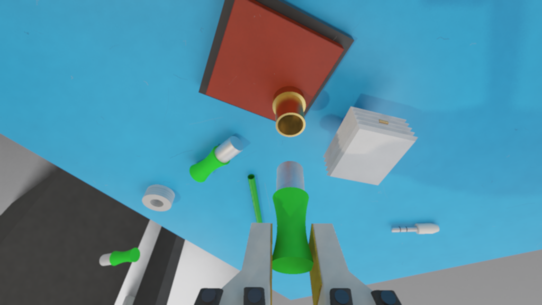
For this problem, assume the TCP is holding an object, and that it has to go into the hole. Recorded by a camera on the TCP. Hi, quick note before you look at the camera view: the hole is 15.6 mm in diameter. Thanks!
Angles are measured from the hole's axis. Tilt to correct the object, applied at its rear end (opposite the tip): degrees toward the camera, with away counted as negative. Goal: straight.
2°

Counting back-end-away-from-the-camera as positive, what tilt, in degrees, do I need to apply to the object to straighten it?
-2 degrees

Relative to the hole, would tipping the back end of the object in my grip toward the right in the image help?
Yes

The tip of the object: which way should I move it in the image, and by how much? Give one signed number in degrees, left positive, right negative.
2°

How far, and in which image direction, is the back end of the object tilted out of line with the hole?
2° to the left

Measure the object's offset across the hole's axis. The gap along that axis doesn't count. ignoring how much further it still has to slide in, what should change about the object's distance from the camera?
make it closer

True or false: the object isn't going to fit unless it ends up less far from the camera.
True

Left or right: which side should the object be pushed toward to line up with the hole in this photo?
right
